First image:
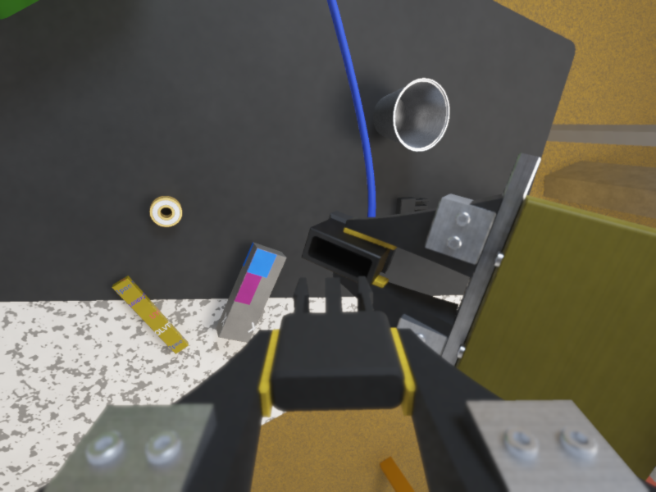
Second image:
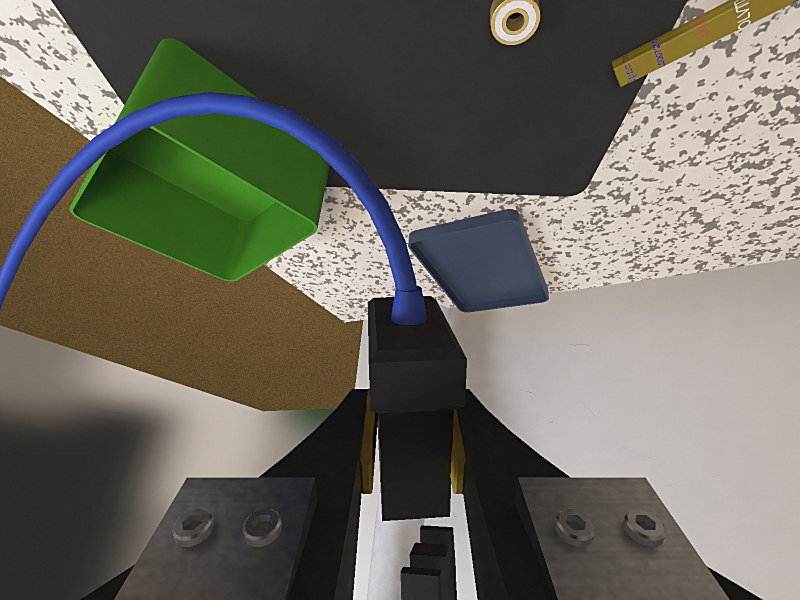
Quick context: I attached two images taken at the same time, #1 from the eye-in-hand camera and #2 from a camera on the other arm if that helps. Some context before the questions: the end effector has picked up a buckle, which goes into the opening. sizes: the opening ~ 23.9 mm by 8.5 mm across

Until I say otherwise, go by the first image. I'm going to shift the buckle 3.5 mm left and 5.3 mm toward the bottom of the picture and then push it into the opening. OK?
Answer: No. That move goes the wrong way. Tilt the buckle's tail end 21 deg left and 7 deg toward the top of the picture, pivoting on its tip. Turn it 18 deg clockwise, as seen from its tail end. Move the buckle 3.5 mm left and 5.3 mm toward the top of the picture. Then push it straight in.
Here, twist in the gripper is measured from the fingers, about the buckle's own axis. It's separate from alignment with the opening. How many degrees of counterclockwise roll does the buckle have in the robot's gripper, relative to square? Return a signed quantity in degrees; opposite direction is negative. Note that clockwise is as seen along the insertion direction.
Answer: 1
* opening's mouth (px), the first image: (339, 257)
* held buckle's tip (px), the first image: (332, 287)
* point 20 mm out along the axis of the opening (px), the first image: (318, 273)
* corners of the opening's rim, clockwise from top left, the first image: (313, 234), (373, 260), (365, 281), (306, 255)
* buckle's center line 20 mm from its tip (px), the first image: (334, 323)
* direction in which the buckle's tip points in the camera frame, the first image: [-0.01, -0.36, 0.93]
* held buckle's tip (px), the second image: (429, 547)
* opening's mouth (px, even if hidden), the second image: (408, 469)
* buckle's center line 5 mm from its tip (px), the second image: (430, 571)
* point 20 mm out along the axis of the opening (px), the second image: (408, 541)
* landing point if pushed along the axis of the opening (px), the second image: (430, 484)
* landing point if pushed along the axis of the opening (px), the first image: (348, 272)
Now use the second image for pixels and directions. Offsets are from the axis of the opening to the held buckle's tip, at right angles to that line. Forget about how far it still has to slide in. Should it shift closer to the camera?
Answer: No
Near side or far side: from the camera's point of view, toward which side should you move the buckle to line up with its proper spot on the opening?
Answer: Far side
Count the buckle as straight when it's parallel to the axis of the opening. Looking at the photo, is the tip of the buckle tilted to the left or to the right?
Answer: To the left.
